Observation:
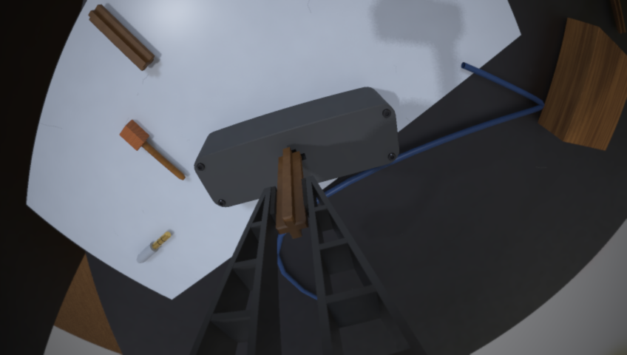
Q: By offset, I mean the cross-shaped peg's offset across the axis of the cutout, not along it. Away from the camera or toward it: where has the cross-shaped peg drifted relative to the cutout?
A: Toward it

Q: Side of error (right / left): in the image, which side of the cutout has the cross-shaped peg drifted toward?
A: Left

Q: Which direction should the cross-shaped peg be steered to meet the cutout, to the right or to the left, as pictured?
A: It should be steered to the right.

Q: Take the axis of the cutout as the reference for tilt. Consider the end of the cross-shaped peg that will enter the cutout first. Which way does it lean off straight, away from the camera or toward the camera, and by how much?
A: Away from the camera, 2°
